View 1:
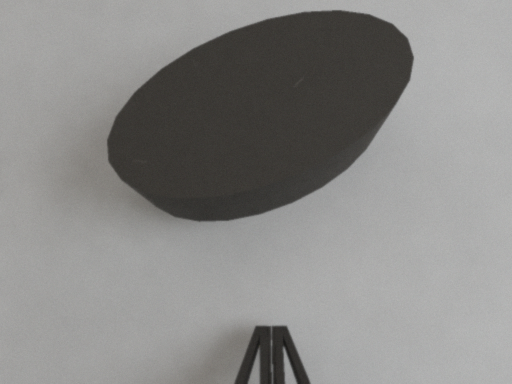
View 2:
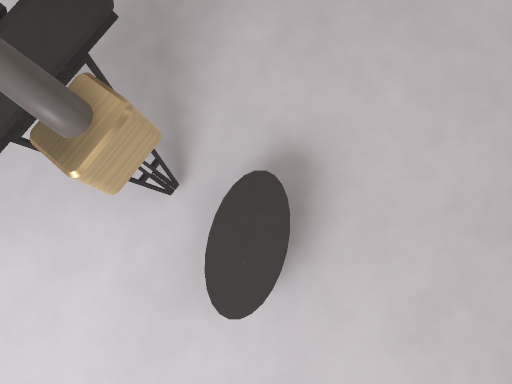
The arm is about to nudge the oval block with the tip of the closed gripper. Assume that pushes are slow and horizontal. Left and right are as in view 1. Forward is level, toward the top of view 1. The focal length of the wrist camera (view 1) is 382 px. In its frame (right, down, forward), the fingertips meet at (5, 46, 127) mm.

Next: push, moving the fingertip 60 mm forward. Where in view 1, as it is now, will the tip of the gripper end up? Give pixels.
(269, 160)

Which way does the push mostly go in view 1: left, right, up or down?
up

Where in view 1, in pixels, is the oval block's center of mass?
(263, 123)

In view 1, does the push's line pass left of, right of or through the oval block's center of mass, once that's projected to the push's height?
Through it

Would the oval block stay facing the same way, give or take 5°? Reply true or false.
true

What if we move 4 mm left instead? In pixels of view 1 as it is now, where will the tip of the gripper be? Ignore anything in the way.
(257, 329)
